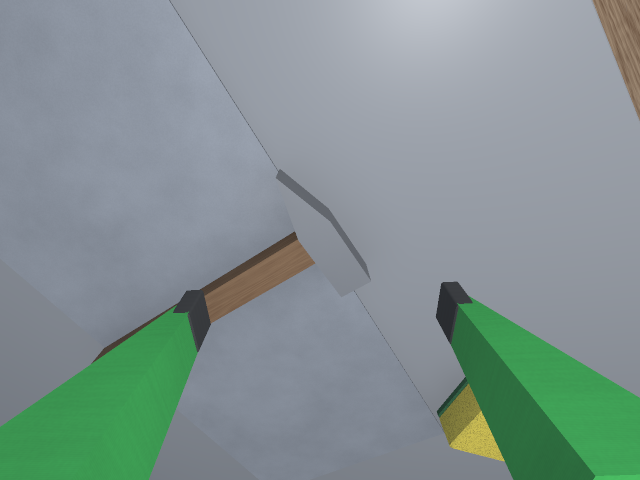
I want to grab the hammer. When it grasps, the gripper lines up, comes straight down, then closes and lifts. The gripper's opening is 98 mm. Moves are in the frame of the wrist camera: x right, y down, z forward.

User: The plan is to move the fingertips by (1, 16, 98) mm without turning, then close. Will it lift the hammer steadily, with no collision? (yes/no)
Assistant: no

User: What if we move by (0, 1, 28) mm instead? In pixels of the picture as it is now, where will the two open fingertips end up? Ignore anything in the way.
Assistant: (227, 298) and (417, 292)

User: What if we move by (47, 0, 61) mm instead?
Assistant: (318, 286) and (476, 281)
